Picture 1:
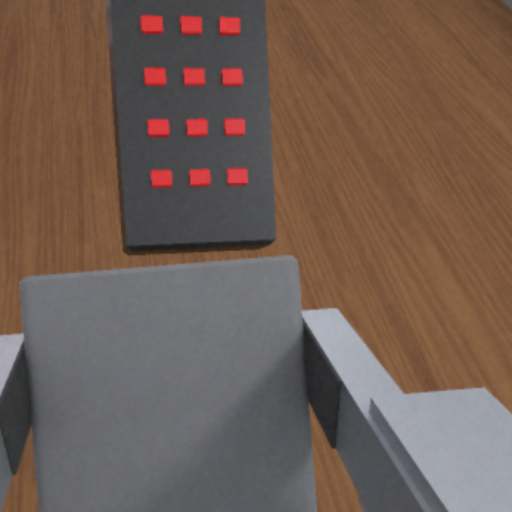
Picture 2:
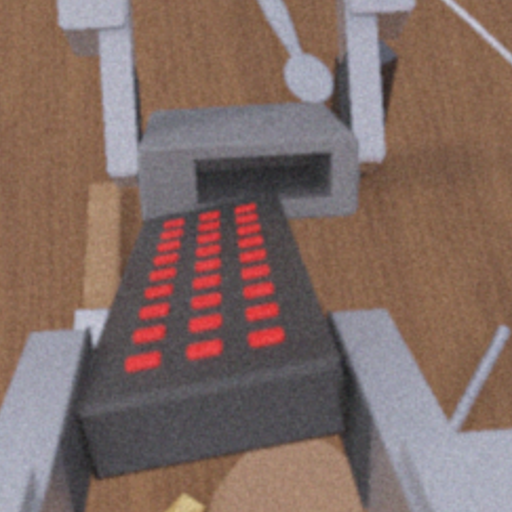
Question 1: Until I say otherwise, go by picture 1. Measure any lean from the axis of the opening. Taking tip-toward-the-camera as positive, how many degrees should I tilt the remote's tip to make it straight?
3 degrees
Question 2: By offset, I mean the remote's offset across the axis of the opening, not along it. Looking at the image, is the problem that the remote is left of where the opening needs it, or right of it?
It's right of it.
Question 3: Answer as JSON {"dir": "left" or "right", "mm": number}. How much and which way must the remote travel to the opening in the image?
{"dir": "left", "mm": 14.5}
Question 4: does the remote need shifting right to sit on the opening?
no
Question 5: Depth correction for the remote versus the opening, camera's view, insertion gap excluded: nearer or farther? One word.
nearer
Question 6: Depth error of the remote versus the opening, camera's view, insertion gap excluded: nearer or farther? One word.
farther
